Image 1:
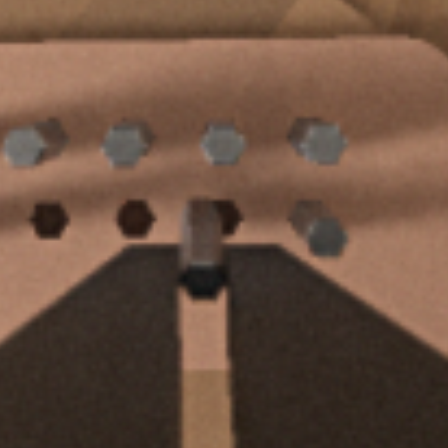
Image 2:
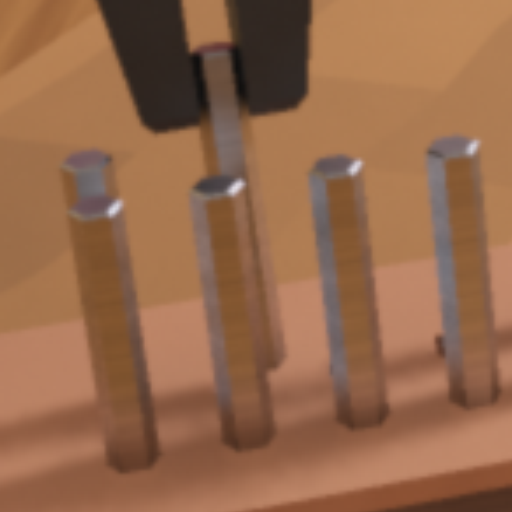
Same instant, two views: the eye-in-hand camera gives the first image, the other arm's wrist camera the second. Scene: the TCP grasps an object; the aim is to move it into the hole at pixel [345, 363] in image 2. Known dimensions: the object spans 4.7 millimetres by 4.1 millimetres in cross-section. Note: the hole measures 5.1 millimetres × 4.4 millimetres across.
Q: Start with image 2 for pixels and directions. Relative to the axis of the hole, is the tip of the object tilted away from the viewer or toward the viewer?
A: toward
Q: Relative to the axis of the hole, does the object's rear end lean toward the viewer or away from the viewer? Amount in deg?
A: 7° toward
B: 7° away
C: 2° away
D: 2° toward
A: B
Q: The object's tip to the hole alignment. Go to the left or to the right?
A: right
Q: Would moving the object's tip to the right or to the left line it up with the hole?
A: right
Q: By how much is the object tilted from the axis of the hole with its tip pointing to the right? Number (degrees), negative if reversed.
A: 1
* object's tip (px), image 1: [200, 214]
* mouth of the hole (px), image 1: [135, 219]
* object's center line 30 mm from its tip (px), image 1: [203, 282]
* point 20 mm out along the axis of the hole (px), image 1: [126, 236]
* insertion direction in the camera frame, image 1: [0.06, 0.06, 1.00]
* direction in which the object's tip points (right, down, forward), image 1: [0.05, -0.08, 1.00]
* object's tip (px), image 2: [262, 365]
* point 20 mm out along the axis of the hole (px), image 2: [322, 168]
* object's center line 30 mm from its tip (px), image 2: [213, 50]
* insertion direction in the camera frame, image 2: [0.09, 0.92, 0.37]
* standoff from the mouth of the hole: 1.8 mm
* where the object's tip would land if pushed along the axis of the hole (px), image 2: [264, 382]
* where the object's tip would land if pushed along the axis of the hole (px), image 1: [200, 213]
